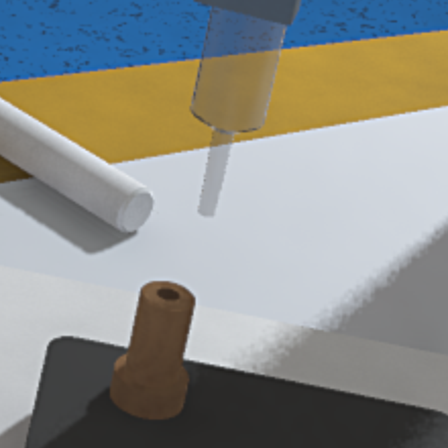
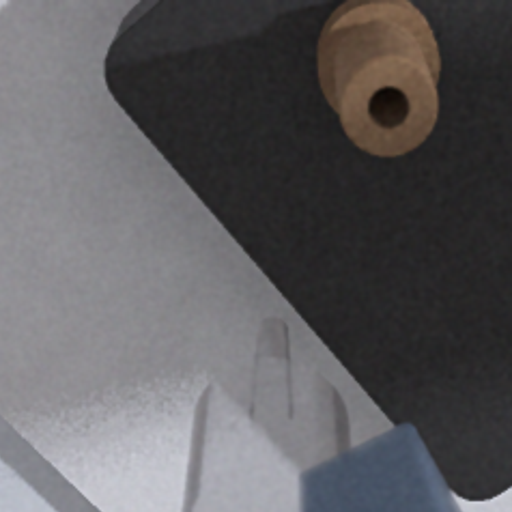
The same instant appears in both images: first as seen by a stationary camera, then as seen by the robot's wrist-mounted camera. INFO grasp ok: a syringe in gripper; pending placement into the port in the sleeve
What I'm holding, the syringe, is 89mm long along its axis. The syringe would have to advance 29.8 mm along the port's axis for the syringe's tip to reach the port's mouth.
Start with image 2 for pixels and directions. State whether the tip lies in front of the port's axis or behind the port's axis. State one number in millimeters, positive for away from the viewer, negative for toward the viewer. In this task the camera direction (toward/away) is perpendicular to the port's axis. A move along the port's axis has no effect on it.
12.9
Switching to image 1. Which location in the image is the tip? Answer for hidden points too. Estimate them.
(206, 213)
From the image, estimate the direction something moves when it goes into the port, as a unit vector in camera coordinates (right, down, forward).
[-0.13, 0.89, 0.44]
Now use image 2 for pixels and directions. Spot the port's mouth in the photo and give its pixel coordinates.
(388, 107)
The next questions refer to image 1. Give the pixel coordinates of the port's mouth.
(168, 294)
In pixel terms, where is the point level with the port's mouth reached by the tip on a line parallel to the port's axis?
(177, 346)
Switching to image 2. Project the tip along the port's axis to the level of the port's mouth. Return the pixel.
(274, 228)
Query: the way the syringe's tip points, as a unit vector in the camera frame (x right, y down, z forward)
[-0.04, -0.54, 0.84]
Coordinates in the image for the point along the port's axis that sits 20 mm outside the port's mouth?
(401, 160)
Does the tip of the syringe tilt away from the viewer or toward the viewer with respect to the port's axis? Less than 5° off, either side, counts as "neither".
neither
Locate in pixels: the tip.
(272, 331)
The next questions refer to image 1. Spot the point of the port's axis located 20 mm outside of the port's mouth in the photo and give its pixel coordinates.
(186, 208)
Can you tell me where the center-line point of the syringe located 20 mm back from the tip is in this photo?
(226, 118)
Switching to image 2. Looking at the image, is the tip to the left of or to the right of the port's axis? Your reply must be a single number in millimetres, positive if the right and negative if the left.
-14.6
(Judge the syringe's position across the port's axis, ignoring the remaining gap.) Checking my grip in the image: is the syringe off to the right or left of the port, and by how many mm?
Left, 14.6 mm
